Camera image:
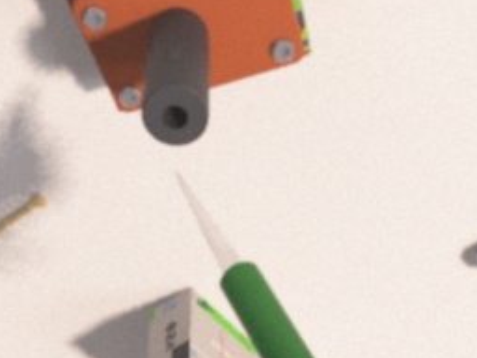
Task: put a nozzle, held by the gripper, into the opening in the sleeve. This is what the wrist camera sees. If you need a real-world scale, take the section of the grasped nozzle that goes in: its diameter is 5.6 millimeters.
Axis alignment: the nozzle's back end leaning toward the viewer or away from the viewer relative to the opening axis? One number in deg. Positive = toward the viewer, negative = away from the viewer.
-4

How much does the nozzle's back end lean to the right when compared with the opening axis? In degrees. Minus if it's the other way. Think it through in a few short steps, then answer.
Leading end at (175, 172)
50 mm back along its center line: (267, 324)
If it were straight, that would be at (169, 322)
The difference has a component of 99.7 px to the right
At about 5.02 px/mm, that's 99.7 / 5.02 = 19.9 mm
Its back end leans asin(19.9 / 50) = 23° that way, so its leading end points to the left
Final answer: 23

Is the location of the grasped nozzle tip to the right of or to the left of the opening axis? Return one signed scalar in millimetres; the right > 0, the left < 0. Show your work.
Leading end at (175, 172), opening at (175, 117)
Gap along the axis ≈ 10.3 mm
Pushed straight in, it lands at (177, 147)
Its miss has a component of 3.2 px to the right
Scale that way ≈ 4.22 px/mm
Offset = 3.2 / 4.22 = 0.8 mm
Final answer: 0.8

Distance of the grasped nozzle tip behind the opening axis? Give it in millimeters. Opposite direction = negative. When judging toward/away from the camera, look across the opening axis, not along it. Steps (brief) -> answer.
Leading end at (175, 172), opening at (175, 117)
Gap along the axis ≈ 10.3 mm
Pushed straight in, it lands at (177, 147)
Its miss has a component of 29.5 px away from the viewer
Scale that way ≈ 3.74 px/mm
Offset = 29.5 / 3.74 = 7.9 mm
Final answer: 7.9

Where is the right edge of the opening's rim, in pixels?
(188, 118)

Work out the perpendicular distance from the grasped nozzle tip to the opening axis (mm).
7.9 mm
